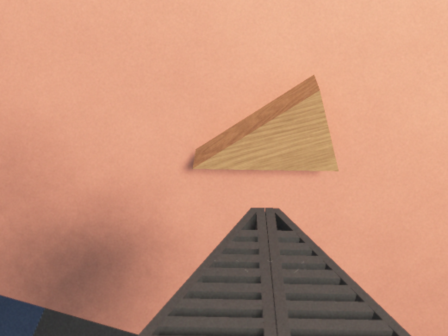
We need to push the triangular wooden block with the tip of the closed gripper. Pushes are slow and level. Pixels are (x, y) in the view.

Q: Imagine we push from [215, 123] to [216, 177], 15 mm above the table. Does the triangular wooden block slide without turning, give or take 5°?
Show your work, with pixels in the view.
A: In the view, it goes mostly down.
The center of mass is at [281, 135].
The push's line passes left of the center of mass.
Pushing down, left of the center of mass, turns it counterclockwise.
Answer: No.
